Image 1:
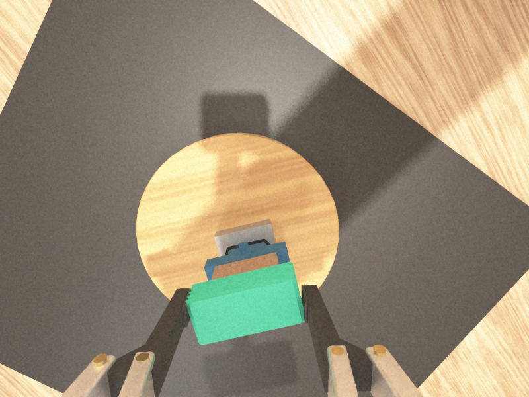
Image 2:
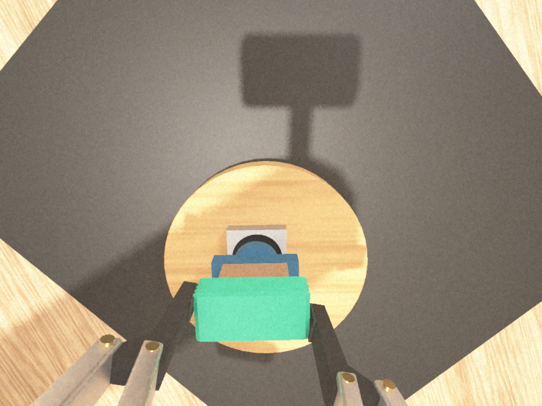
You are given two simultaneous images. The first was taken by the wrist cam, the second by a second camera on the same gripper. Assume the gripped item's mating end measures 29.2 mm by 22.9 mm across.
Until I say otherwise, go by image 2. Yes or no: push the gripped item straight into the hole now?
Yes. It's lined up and straight, so guide it straight in.
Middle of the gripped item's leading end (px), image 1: (249, 256)
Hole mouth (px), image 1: (249, 256)
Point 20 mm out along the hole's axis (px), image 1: (248, 270)
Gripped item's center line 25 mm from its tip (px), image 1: (248, 274)
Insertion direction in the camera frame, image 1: [-0.02, -0.24, 0.97]
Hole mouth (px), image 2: (257, 258)
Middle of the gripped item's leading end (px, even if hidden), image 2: (256, 261)
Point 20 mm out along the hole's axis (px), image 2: (256, 271)
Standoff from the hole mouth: 0.3 cm
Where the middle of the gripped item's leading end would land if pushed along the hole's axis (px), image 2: (256, 259)
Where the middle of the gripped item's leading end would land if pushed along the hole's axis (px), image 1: (249, 254)

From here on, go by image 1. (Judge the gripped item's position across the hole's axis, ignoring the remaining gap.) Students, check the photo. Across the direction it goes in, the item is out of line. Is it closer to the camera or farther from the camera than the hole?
Closer

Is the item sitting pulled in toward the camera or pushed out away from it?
Pulled in toward the camera, 1 mm.

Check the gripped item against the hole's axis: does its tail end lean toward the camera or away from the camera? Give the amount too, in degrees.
0.0°
